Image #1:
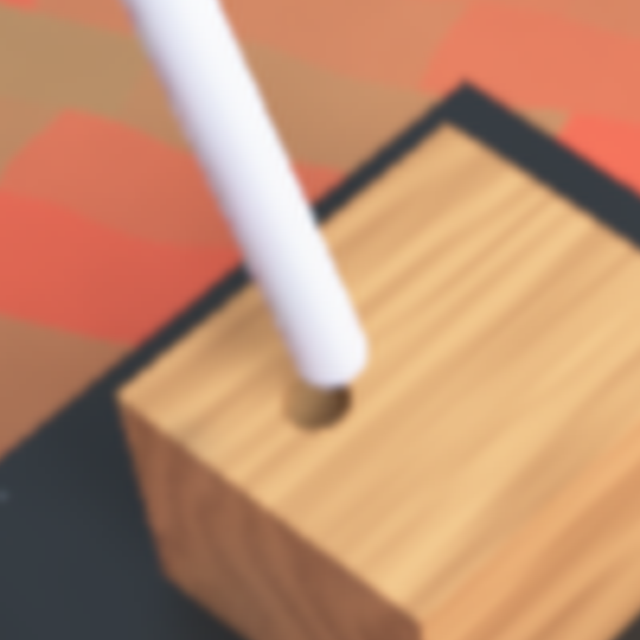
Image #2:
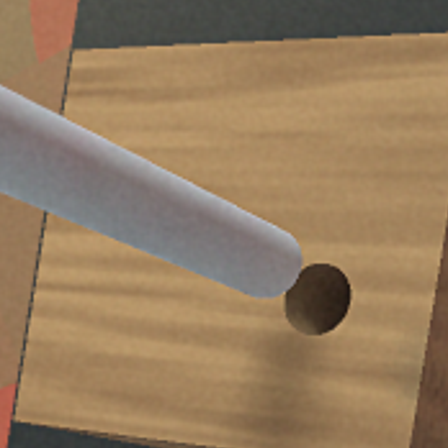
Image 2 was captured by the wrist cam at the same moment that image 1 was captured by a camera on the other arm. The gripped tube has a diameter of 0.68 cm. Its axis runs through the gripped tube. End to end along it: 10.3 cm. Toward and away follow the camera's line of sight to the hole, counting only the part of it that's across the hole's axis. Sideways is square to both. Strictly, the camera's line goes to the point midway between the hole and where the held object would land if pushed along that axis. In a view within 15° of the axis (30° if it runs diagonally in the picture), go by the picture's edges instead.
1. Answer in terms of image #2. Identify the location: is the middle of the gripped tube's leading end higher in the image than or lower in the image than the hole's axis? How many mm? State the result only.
1.8 mm higher

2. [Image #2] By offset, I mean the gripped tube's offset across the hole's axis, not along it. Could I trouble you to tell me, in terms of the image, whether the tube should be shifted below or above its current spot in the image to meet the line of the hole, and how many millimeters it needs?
Below, 1.8 mm

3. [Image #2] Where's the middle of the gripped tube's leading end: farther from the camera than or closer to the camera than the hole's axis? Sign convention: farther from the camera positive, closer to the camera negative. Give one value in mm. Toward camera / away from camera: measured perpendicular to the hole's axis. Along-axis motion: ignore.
+1.6

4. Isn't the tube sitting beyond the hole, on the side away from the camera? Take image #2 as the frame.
Yes

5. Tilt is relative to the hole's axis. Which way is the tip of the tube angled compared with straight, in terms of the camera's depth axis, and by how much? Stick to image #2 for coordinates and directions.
Away from the camera, 9°

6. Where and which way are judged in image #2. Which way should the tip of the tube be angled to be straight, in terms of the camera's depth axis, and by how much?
Toward the camera, 9°
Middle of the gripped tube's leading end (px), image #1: [331, 355]
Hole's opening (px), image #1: [316, 401]
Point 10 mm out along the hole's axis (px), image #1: [304, 338]
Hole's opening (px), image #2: [317, 299]
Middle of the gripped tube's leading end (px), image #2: [267, 263]
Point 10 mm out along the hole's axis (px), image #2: [263, 282]
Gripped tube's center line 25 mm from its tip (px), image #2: [158, 213]
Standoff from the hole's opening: 8.0 mm
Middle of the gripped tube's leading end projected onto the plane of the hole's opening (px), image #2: [309, 277]
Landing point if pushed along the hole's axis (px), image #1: [340, 405]
